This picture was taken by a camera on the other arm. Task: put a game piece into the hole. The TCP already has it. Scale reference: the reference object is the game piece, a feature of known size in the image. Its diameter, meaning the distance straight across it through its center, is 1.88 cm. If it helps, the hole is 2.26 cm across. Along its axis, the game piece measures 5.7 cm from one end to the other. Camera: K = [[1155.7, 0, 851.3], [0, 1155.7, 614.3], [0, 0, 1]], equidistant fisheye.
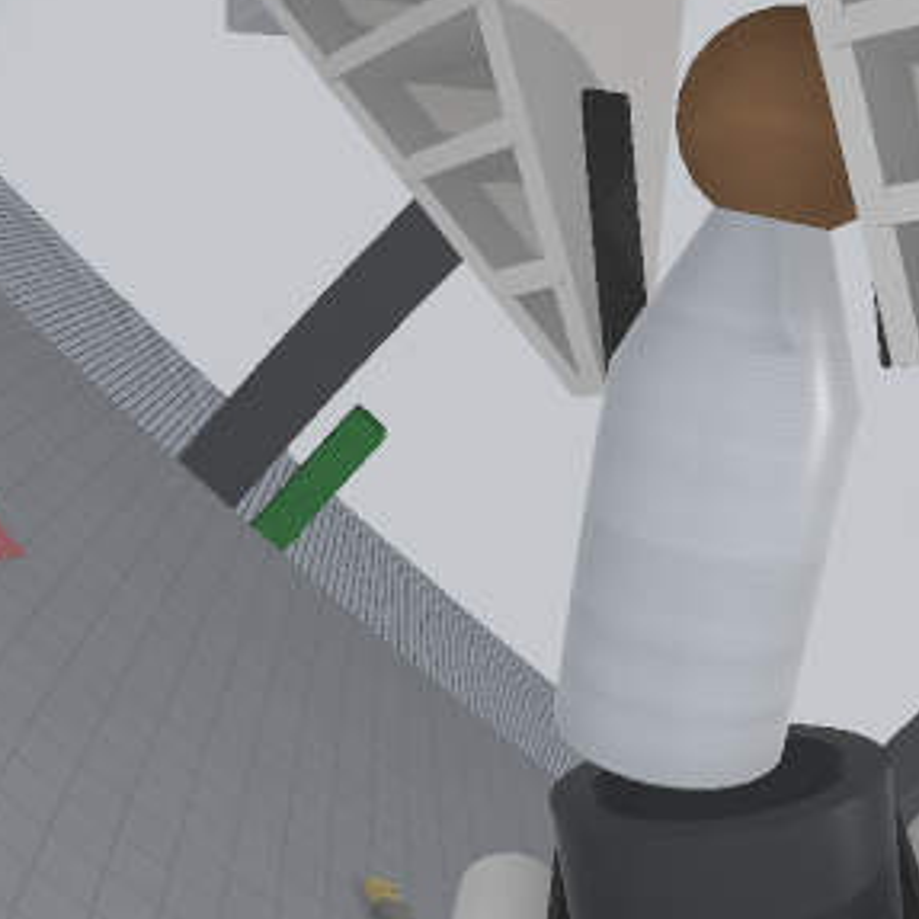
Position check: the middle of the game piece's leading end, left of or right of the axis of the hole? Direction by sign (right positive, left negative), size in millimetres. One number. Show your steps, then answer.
Leading end at (667, 732), hole at (718, 773)
Gap along the axis ≈ 5.1 mm
Pushed straight in, it lands at (675, 792)
Its miss has a component of 45.0 px left
Scale that way ≈ 11.93 px/mm
Offset = 45.0 / 11.93 = 3.8 mm
=> -3.8
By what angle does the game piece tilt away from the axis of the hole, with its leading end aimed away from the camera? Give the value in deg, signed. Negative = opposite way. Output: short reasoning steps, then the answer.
If it were straight, the game piece would be seen about 74° from end-on
It's seen about 63° from end-on
Its back end leans 74 - 63 = 11° towards the camera, so its leading end points away from the camera
=> 11
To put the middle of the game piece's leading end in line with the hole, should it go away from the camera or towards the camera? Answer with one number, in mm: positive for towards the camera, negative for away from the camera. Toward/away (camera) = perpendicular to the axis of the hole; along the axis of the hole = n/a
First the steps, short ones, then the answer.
Leading end at (667, 732), hole at (718, 773)
Gap along the axis ≈ 5.1 mm
Pushed straight in, it lands at (675, 792)
Its miss has a component of 13.2 px towards the camera
Scale that way ≈ 3.76 px/mm
Offset = 13.2 / 3.76 = 3.5 mm
=> -3.5
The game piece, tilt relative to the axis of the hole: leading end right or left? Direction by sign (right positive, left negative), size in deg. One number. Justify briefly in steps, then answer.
Leading end at (667, 732)
50 mm back along its center line: (799, 99)
If it were straight, that would be at (603, 109)
The difference has a component of 188.3 px right
At about 13.46 px/mm, that's 188.3 / 13.46 = 14.0 mm
Its back end leans asin(14.0 / 50) = 16° that way, so its leading end points left
=> -16
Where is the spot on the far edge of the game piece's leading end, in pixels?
(669, 687)
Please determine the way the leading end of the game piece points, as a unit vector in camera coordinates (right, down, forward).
[-0.22, 0.92, 0.33]
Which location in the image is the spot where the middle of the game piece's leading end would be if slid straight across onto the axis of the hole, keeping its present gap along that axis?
(711, 716)
